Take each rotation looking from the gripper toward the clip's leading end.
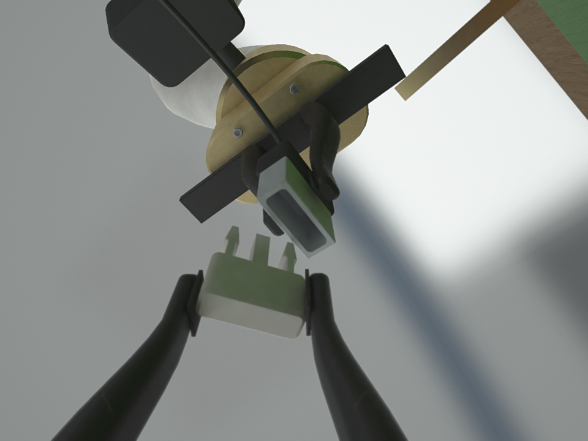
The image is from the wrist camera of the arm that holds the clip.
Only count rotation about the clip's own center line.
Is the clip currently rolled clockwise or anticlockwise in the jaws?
Clockwise
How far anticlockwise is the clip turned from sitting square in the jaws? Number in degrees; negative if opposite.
-19
